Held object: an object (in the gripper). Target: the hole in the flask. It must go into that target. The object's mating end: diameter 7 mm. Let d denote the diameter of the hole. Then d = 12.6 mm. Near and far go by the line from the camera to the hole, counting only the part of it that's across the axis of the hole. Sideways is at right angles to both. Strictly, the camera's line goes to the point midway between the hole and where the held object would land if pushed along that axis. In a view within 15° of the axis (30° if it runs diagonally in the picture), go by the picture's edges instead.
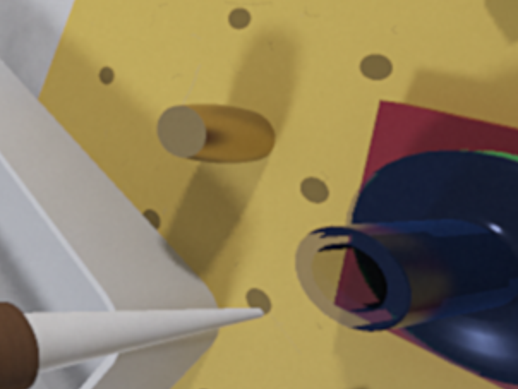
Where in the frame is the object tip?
(258, 312)
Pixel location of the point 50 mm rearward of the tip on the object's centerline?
(27, 343)
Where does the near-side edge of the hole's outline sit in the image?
(383, 271)
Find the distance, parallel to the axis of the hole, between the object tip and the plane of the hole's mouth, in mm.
39 mm
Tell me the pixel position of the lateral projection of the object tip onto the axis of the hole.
(231, 292)
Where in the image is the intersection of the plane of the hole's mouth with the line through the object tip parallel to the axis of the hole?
(375, 294)
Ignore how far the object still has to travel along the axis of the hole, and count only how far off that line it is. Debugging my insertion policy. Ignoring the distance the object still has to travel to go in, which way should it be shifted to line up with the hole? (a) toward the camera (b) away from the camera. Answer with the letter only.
b
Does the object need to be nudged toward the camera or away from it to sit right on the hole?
Away from it
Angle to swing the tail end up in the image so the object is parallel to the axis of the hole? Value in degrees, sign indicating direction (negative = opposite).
-1
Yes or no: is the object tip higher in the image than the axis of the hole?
No
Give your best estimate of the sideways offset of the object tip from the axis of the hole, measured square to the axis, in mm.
5 mm
